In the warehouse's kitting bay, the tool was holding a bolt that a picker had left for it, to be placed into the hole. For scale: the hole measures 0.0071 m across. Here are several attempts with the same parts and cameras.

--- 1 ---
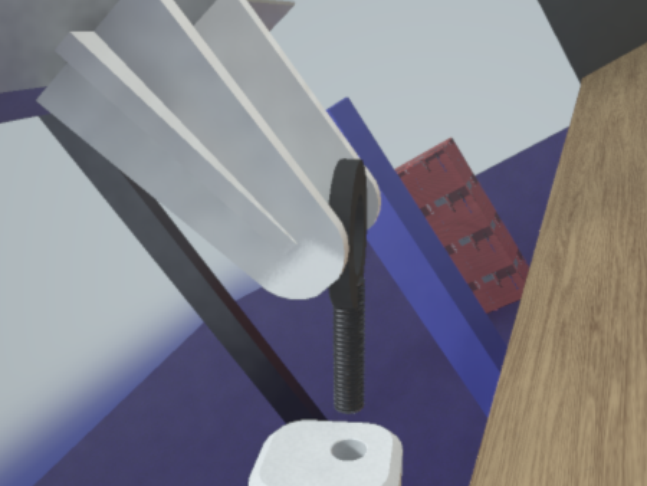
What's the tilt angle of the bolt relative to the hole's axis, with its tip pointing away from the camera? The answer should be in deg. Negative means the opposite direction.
0

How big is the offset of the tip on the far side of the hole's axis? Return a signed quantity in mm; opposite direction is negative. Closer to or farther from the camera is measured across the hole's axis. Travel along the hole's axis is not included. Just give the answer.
0.0

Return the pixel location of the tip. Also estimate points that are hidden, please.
(349, 406)

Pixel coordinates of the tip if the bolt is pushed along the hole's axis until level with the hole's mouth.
(349, 449)

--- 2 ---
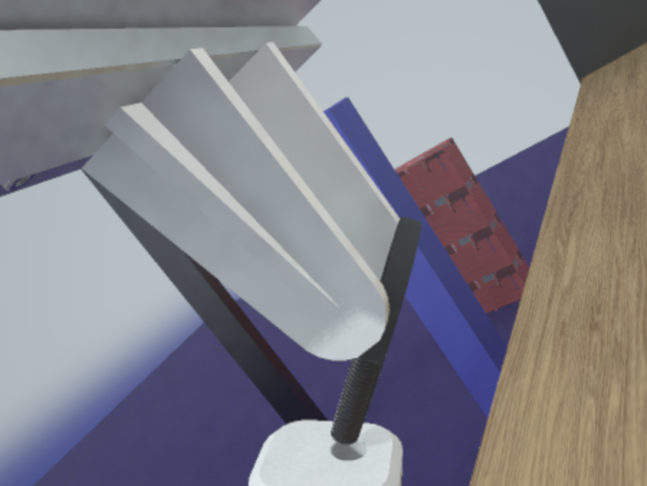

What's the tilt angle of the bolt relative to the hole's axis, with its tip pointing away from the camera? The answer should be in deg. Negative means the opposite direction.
9

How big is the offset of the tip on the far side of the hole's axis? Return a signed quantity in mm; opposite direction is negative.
1.1

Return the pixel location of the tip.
(344, 435)

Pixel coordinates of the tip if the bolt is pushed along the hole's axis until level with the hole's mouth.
(344, 445)

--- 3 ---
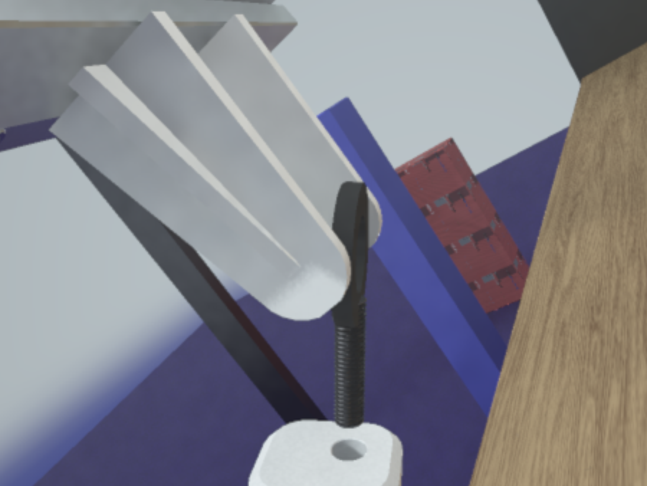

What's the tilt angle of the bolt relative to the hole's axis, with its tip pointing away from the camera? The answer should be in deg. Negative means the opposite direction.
0

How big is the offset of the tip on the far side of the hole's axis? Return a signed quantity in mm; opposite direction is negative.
1.4

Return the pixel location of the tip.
(349, 420)

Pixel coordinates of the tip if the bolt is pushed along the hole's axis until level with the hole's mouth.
(349, 444)

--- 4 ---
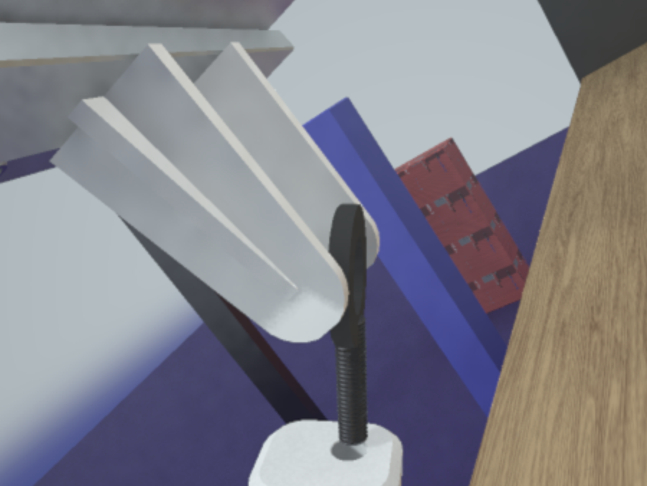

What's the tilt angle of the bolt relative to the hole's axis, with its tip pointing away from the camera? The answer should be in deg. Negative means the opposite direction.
0

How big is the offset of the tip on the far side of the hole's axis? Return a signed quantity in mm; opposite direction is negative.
1.3

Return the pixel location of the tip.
(353, 437)

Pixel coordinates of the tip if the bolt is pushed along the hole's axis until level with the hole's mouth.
(353, 444)

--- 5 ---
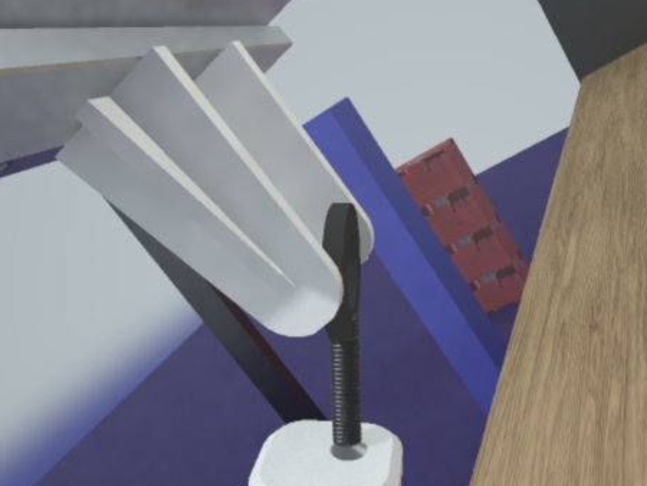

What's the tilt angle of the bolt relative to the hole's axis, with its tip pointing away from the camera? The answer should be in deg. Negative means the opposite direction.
-7

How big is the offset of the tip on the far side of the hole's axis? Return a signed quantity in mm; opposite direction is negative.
1.2

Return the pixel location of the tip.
(347, 440)

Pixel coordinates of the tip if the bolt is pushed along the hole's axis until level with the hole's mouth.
(347, 445)

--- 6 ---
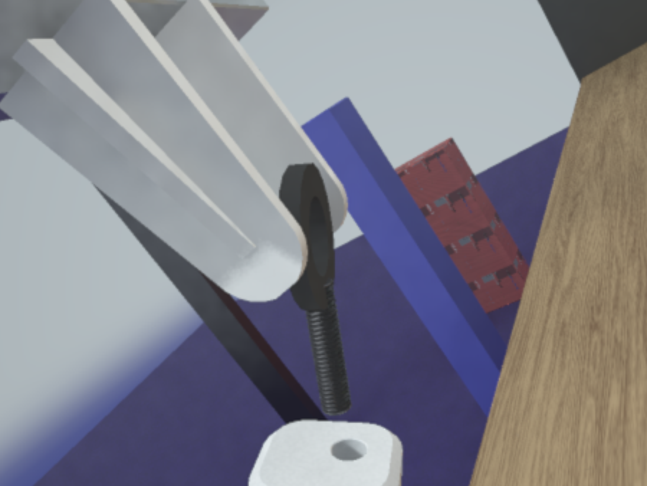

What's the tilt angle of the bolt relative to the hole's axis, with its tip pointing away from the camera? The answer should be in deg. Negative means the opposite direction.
-2

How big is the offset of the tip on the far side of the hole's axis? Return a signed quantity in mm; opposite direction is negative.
1.2

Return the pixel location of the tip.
(337, 407)

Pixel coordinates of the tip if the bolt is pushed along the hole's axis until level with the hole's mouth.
(337, 445)

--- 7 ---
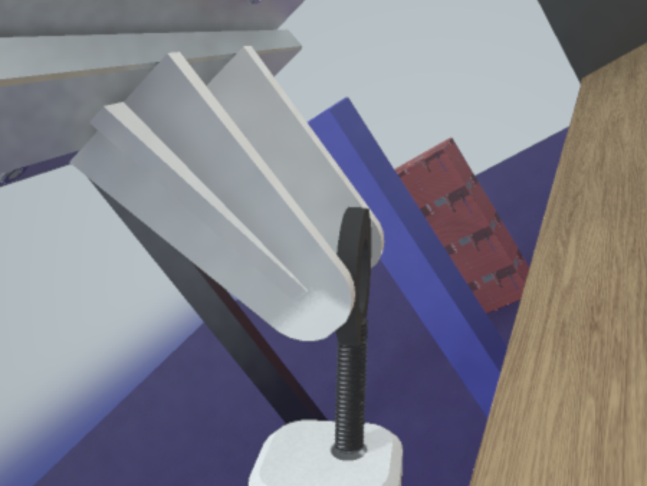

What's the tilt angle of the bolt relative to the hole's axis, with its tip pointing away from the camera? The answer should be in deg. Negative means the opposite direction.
-9

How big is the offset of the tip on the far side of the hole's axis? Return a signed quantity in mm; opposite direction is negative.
-0.1

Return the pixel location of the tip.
(349, 447)

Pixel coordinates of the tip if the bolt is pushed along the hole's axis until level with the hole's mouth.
(349, 449)

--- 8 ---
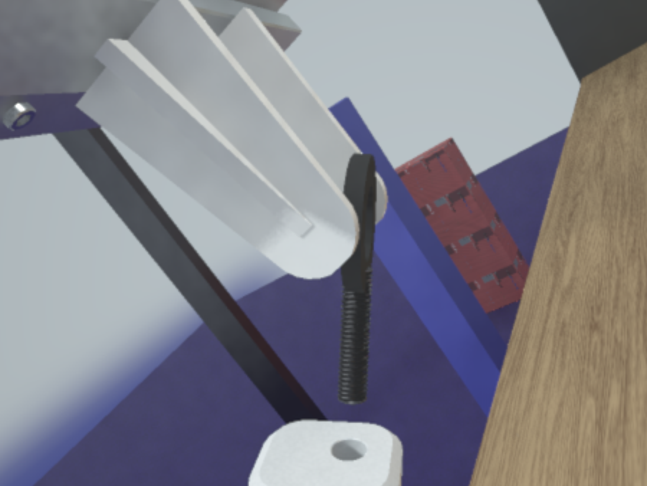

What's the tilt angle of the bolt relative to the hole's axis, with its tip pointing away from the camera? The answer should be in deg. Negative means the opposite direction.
-10

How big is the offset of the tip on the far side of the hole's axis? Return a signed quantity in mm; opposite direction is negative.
2.8

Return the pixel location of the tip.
(352, 399)

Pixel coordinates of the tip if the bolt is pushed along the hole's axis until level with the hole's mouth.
(352, 440)
